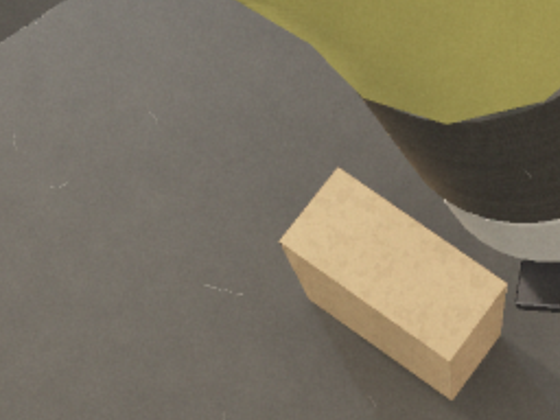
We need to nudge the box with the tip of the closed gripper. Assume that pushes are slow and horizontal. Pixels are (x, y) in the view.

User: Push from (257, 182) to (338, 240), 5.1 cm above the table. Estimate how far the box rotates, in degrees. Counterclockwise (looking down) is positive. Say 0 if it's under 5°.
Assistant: 0
